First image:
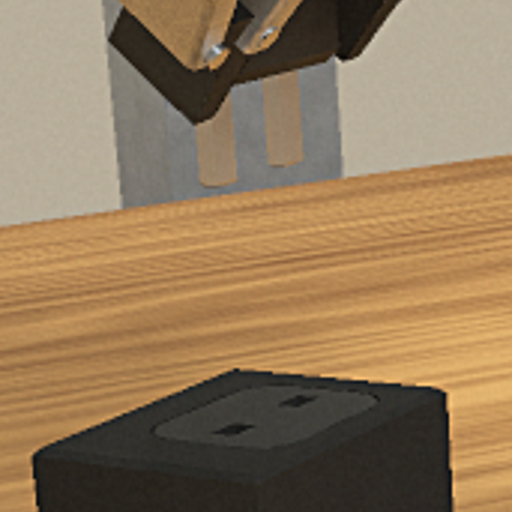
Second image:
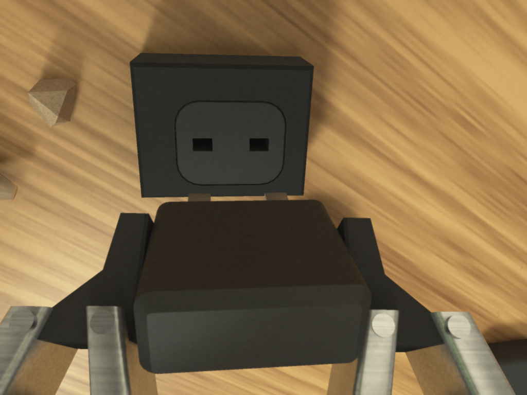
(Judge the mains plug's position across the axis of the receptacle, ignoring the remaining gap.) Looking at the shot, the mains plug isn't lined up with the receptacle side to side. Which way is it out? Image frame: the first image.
Right
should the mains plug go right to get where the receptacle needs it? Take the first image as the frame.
no
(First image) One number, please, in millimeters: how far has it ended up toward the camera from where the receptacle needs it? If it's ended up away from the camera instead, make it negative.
+0.9 mm
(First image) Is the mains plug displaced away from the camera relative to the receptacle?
No
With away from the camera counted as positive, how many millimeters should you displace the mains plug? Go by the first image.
0.9 mm
